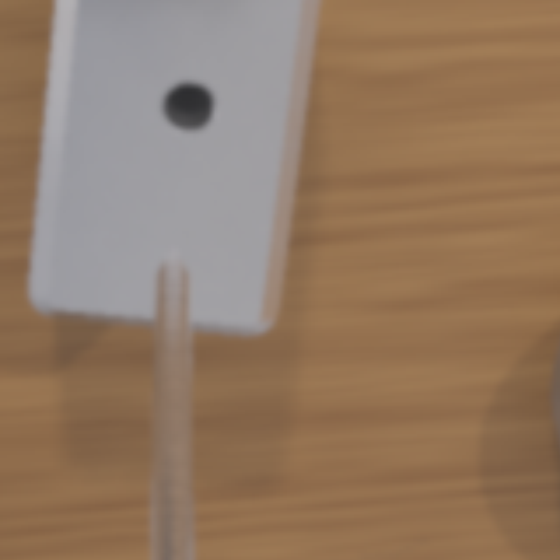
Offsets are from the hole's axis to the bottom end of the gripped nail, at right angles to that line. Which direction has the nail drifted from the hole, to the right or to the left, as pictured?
It has drifted to the left.
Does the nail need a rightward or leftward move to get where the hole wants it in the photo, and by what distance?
Rightward, 1.8 mm
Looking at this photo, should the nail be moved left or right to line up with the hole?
It should be moved right.
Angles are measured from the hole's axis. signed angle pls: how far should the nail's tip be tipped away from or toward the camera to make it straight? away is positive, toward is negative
+10°
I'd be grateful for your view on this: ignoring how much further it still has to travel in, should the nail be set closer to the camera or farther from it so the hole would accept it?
closer
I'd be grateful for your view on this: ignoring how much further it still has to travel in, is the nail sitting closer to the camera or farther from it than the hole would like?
farther
